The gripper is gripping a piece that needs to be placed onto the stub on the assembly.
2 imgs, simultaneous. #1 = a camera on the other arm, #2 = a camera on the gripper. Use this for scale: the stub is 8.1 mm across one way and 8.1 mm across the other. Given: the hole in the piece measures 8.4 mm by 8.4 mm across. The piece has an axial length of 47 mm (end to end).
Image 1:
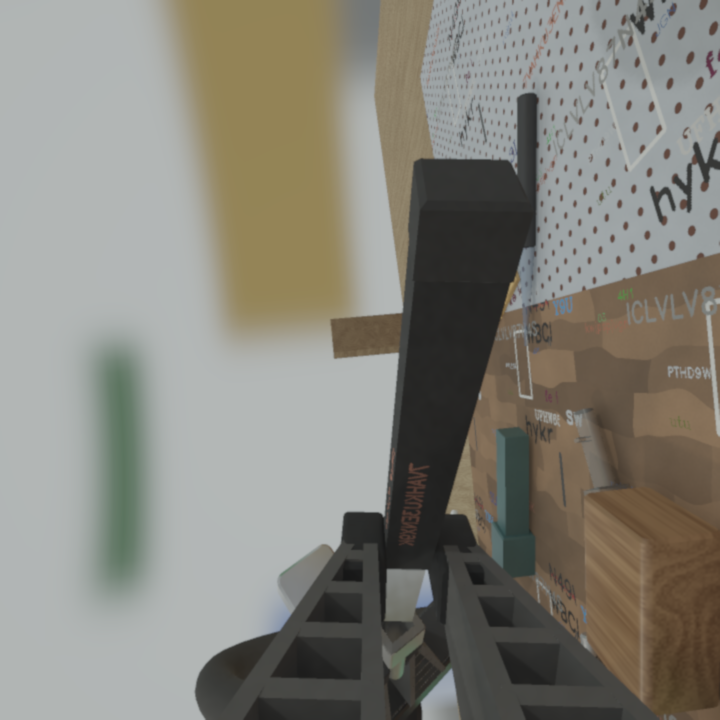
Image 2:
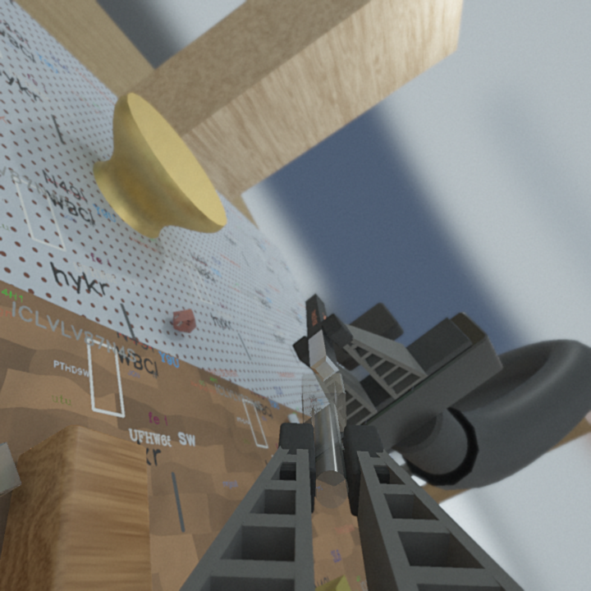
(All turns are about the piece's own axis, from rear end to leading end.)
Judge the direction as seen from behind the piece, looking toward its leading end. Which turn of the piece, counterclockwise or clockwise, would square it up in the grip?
clockwise
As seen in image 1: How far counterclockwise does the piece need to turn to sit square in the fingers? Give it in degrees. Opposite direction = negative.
5
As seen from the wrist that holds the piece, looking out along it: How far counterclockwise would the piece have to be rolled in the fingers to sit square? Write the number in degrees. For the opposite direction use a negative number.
-5
